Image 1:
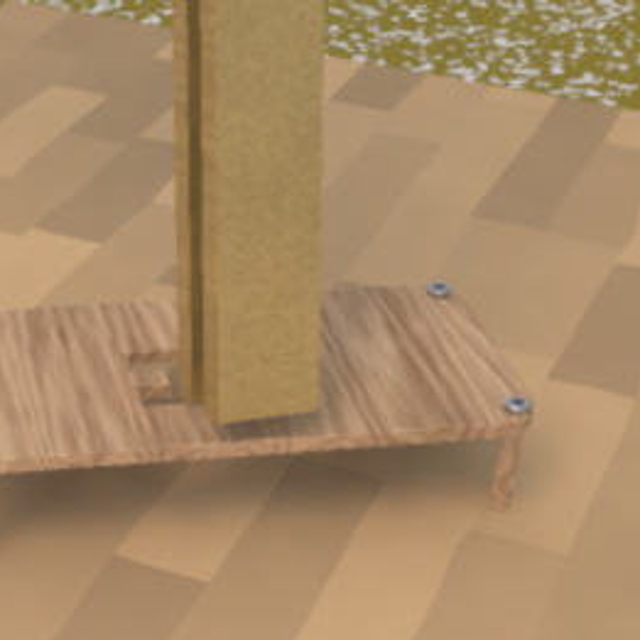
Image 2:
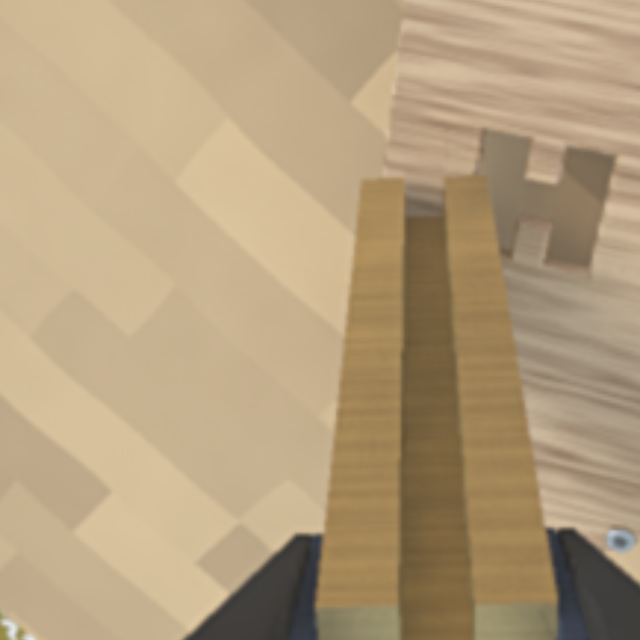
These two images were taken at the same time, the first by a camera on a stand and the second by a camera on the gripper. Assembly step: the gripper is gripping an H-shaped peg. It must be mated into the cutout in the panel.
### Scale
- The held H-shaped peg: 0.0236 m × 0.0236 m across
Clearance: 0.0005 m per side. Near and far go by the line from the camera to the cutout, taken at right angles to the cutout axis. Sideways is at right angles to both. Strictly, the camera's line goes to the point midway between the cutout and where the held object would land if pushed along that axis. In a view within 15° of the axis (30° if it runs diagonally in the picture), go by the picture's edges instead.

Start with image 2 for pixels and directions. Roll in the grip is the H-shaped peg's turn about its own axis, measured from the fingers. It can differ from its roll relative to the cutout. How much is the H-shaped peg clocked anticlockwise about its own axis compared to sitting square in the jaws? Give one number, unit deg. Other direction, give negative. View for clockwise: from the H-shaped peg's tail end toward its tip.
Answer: 0
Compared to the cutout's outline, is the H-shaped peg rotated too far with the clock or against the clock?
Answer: against
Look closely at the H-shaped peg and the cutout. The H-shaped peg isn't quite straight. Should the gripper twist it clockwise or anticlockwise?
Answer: clockwise
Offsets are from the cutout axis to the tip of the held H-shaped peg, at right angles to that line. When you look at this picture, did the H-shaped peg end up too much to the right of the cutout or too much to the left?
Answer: left
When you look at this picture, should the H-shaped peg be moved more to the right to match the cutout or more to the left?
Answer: right
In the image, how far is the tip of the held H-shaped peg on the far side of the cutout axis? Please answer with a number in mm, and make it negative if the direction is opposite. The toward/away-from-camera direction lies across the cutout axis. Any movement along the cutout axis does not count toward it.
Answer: 14
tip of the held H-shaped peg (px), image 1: (247, 402)
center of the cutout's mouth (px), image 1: (186, 374)
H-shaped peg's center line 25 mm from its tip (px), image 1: (247, 292)
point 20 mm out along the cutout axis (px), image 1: (191, 296)
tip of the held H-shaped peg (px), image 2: (425, 234)
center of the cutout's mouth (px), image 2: (537, 204)
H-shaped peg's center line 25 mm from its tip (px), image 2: (427, 294)
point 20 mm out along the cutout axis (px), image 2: (520, 247)
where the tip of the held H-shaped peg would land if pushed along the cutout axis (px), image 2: (429, 227)
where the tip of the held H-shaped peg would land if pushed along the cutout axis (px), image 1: (246, 415)
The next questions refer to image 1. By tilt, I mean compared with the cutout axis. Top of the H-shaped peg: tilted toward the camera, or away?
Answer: Away
